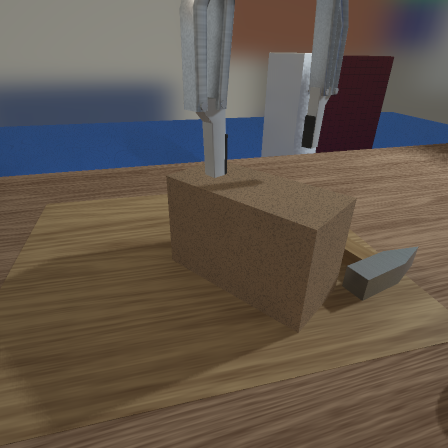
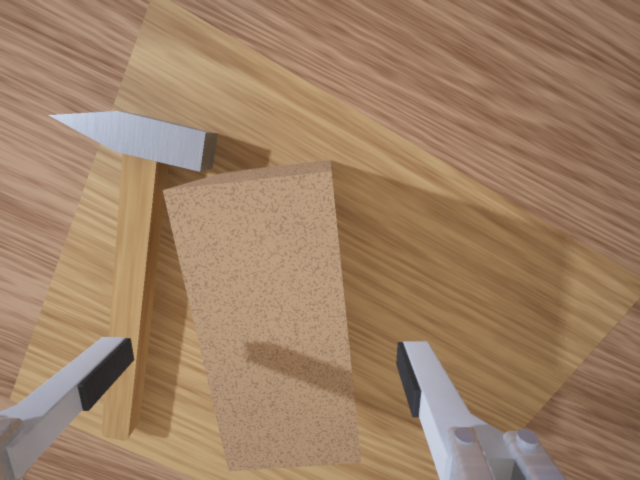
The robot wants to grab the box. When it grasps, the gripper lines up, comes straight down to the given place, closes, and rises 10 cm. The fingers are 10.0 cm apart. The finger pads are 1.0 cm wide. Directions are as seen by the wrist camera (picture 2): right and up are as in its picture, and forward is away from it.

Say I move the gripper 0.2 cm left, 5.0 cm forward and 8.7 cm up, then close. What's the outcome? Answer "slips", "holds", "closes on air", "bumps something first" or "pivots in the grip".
slips

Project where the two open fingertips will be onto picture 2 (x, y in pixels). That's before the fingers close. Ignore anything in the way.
[181, 154] and [371, 154]

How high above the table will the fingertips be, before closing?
5.0 cm

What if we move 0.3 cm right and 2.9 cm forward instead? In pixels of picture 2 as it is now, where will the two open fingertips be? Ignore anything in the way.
[173, 329] and [389, 332]

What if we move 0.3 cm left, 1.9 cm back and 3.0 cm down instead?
[91, 460] and [399, 467]

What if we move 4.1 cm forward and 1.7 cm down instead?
[177, 358] and [378, 361]

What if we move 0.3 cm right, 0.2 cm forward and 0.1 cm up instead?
[142, 343] and [402, 347]

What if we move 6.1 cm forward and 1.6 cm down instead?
[192, 342] and [372, 344]

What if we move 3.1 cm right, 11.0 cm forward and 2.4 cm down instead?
[262, 333] and [405, 335]

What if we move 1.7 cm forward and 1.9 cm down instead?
[154, 379] and [387, 383]
